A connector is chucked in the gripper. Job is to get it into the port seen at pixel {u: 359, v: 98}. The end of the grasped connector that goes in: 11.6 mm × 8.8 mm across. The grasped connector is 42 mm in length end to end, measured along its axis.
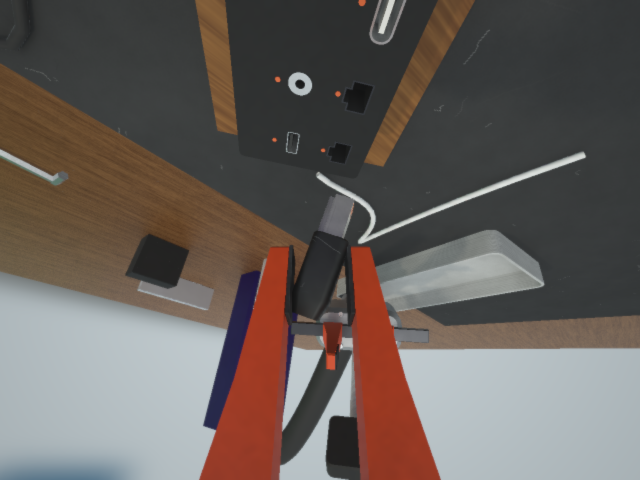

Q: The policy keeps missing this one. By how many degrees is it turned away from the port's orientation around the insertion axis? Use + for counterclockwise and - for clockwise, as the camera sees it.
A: 11°
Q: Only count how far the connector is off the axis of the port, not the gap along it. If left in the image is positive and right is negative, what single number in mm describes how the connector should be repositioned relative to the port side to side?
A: -2 mm
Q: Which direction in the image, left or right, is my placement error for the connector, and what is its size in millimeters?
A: Left, 2 mm
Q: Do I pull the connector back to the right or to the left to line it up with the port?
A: right
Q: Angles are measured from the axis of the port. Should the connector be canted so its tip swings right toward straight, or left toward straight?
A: Left
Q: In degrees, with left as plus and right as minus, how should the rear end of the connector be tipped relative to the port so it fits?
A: -14°
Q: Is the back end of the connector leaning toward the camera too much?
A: No
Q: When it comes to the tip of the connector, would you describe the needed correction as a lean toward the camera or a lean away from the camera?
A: Away
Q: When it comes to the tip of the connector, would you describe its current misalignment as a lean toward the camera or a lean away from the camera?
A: Toward
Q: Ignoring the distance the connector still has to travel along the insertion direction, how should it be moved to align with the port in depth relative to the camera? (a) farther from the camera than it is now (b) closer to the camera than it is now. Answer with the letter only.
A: b
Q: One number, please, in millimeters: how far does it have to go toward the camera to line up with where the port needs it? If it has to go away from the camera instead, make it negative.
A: +11 mm
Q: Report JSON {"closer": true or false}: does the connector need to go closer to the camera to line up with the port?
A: {"closer": true}
